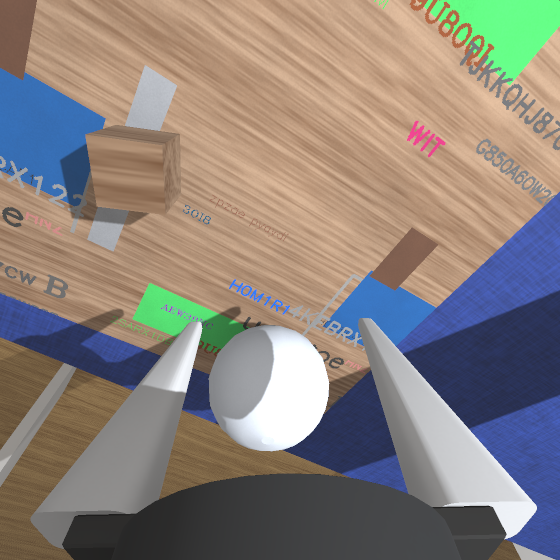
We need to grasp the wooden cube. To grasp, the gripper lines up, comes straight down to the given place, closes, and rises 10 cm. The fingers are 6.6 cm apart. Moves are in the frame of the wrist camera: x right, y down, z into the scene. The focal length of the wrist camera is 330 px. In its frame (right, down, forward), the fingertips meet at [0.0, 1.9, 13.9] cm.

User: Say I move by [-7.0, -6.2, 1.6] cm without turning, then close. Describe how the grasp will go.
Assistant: It's held firmly, and lifts cleanly.
